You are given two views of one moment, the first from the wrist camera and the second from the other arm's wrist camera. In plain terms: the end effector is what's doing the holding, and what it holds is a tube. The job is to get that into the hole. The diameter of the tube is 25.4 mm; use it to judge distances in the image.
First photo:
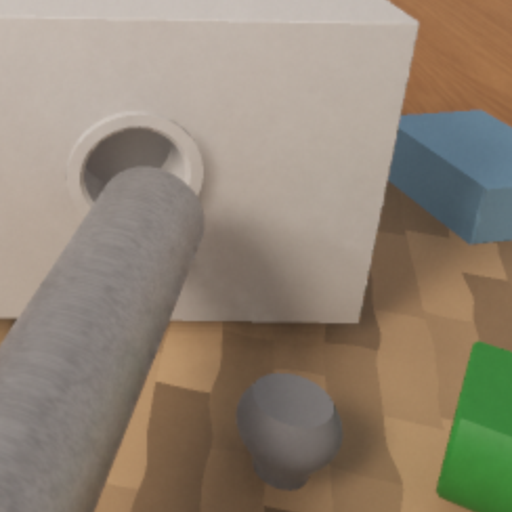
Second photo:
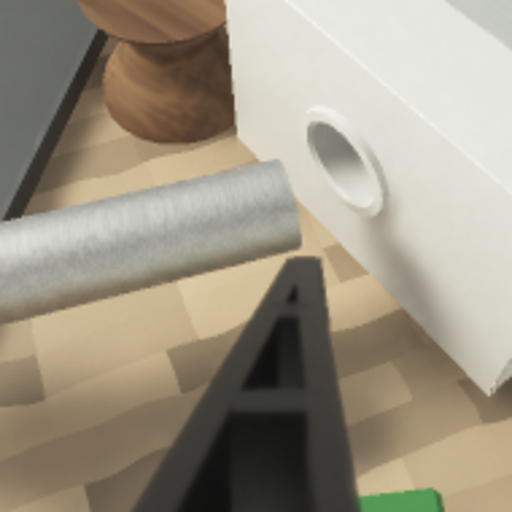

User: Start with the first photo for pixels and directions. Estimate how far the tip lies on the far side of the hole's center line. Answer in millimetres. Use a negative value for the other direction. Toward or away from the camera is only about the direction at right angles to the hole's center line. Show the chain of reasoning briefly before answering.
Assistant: The first photo: tip at (151, 215), hole at (135, 176)
The second photo: tip at (287, 203), hole at (339, 164)
Let g be the gap along the axis, d the offset away from the first photo's camera, and s the offset to the right in the first photo
s ≈ 0.9 mm
In the first photo it looks 9.8 mm out along the axis: 0.49 g + 0.87 d = 9.8
In the second photo it looks 17.5 mm out along the axis: 0.91 g + 0.29 d - 0.29 s = 17.5
Solving: g = 19.4 mm, d = 0.3 mm
Answer: 0.3
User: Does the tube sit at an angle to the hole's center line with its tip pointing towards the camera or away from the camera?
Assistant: away
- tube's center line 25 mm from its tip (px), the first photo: (123, 269)
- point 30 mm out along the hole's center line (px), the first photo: (154, 239)
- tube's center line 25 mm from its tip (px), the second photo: (197, 225)
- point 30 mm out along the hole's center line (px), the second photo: (254, 222)
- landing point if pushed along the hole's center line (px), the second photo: (341, 166)
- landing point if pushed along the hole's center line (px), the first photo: (138, 177)
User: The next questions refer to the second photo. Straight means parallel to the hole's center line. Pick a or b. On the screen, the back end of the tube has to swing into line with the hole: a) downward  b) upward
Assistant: a
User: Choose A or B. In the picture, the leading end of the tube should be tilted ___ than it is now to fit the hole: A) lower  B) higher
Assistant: B
